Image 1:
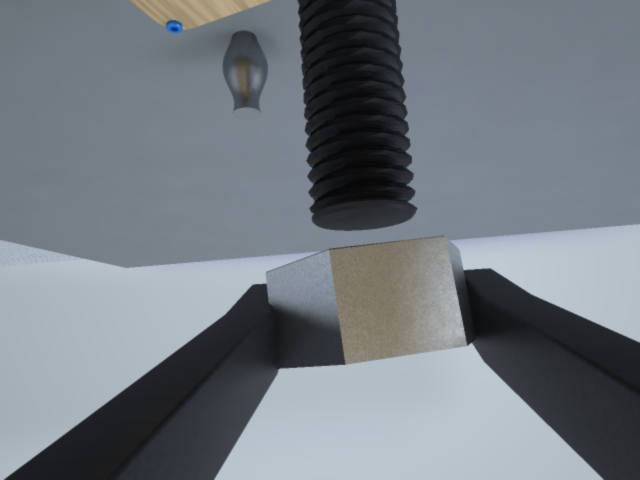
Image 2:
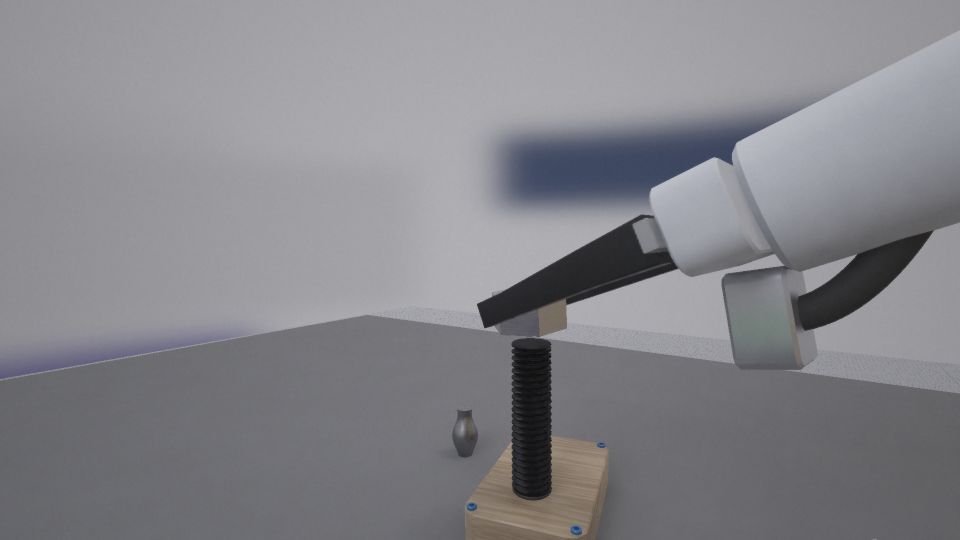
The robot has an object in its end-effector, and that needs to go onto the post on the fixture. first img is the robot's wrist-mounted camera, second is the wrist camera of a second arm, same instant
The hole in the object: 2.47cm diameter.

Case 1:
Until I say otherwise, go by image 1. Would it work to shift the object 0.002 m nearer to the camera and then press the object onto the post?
Not yet. Swing the object's rear end 5° to the left, pivoting on its leading end. Then make that move, and push it straight on.
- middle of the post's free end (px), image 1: (363,220)
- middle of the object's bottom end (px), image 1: (365,259)
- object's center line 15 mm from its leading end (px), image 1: (376,327)
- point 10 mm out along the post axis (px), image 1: (367,264)
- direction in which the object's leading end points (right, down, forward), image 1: [-0.14, -0.97, 0.20]
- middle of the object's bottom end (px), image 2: (529,327)
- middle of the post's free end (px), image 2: (531,342)
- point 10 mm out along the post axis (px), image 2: (531,325)
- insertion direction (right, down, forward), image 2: [0.01, 1.00, 0.07]
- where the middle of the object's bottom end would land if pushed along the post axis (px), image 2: (529,341)
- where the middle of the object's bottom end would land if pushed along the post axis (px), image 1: (362,221)
